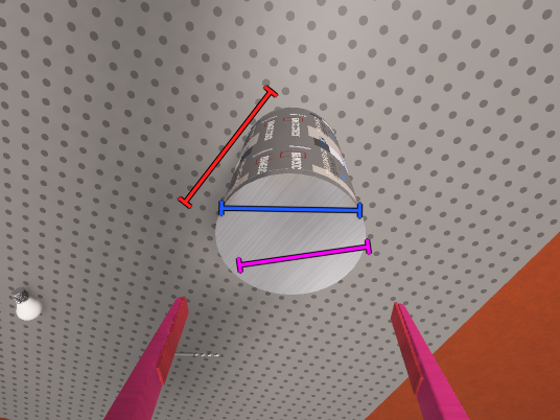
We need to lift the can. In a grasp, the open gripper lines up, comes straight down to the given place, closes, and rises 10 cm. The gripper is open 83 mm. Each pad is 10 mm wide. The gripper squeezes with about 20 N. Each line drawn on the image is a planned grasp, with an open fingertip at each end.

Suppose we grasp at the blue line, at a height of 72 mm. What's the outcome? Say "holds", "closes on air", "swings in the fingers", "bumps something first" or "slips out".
holds
